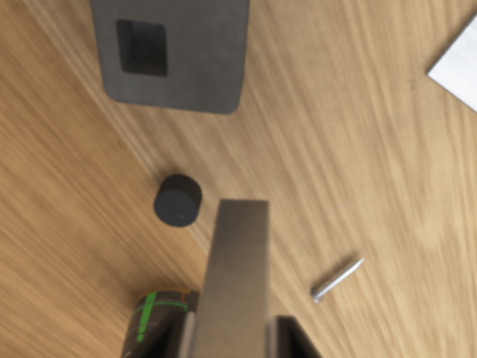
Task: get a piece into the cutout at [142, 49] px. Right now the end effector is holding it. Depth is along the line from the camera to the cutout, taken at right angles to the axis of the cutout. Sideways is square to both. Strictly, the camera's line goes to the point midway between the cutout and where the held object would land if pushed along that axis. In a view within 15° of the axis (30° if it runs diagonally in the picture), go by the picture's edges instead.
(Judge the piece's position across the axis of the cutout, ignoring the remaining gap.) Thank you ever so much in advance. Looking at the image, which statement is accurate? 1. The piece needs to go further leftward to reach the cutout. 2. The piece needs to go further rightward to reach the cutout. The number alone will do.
1

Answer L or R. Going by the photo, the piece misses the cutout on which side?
R

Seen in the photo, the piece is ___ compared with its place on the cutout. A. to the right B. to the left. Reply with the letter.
A

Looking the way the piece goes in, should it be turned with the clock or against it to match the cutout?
With it

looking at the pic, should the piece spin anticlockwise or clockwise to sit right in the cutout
clockwise

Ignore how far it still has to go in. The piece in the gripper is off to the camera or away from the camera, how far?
Away from the camera, 14.0 mm.

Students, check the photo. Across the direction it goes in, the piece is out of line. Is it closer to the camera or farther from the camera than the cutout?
Farther

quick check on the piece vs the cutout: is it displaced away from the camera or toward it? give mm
away from the camera, 14.0 mm
